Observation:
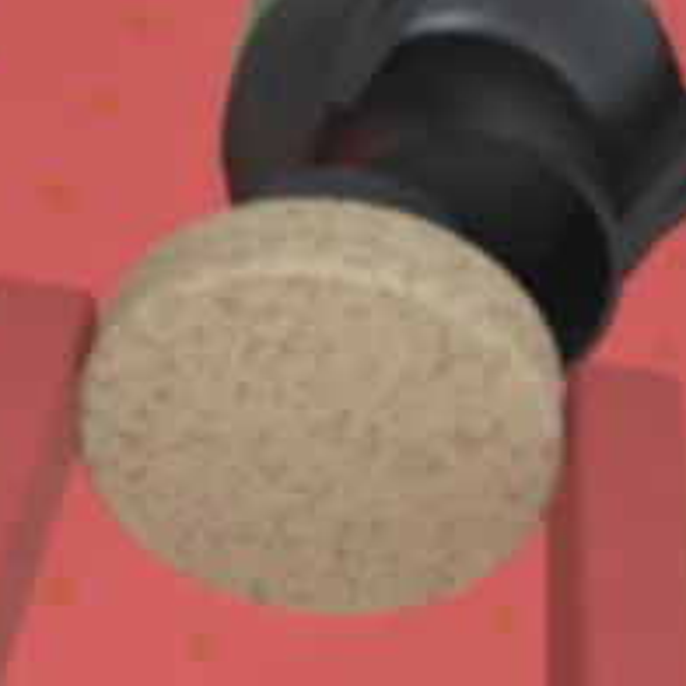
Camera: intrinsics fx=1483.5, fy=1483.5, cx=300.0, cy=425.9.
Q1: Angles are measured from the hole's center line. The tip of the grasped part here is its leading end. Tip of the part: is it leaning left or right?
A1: Right.
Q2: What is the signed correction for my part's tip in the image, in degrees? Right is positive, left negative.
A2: -4°
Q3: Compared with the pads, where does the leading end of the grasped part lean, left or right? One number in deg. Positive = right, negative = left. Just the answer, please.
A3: 0
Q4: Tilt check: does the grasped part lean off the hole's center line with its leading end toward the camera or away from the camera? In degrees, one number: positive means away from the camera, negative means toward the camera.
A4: -7
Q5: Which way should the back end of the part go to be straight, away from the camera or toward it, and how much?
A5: Toward the camera, 7 degrees.
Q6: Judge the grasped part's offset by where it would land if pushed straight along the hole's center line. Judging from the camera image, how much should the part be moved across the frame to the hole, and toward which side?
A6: 13.3 mm toward the right
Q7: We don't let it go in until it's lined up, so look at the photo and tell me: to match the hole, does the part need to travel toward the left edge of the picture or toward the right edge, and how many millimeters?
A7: Toward the right edge, 13.3 mm
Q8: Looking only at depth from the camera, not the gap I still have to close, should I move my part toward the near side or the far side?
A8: Toward the far side.
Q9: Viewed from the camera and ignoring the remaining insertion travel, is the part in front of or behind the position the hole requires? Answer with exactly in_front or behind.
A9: in_front
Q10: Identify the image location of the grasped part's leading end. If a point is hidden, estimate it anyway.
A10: [342, 278]
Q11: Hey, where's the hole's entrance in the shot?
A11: [461, 282]
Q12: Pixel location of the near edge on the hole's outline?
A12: [464, 145]
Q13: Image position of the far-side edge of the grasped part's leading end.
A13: [347, 377]
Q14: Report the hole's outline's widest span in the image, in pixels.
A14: 301 px
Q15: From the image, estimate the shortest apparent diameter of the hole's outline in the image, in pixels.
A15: 257 px
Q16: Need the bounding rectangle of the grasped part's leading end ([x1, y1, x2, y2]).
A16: [213, 168, 473, 377]
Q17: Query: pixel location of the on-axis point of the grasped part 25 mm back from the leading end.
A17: [318, 432]
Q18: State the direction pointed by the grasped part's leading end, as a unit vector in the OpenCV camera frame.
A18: [0.11, -0.68, 0.73]
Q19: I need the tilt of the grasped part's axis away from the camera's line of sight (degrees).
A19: 37°
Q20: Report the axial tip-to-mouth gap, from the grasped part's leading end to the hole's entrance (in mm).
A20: 5.4 mm
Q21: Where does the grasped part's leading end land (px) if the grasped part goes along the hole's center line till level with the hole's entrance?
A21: [344, 254]
